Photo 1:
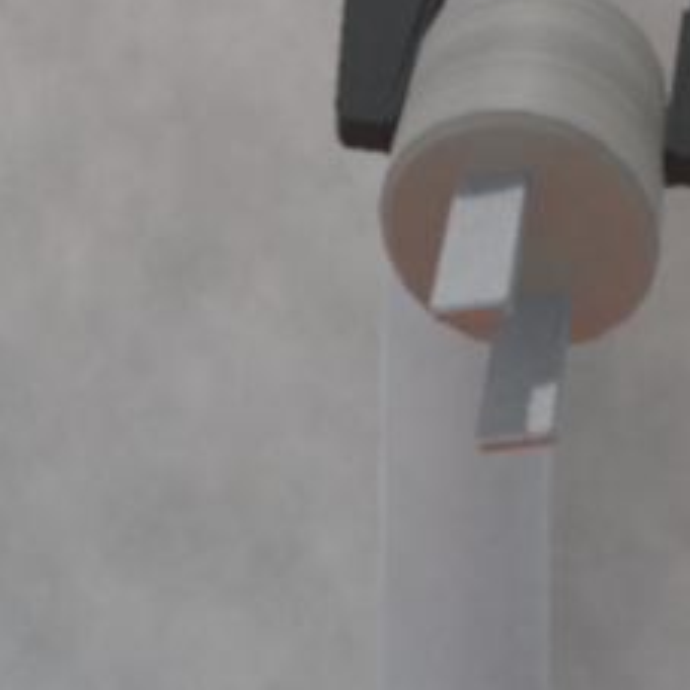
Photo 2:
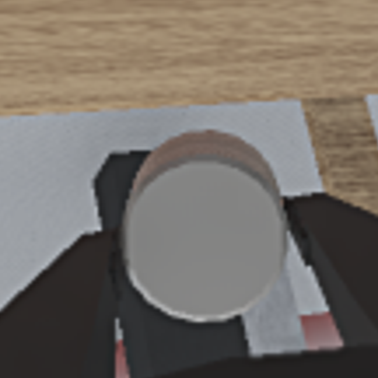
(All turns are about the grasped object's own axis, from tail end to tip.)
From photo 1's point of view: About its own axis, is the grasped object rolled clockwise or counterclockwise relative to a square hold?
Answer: counterclockwise
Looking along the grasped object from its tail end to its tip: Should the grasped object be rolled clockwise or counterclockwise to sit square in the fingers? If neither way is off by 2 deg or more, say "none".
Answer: counterclockwise
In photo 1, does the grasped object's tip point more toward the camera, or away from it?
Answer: toward
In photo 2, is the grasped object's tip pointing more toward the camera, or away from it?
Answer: away
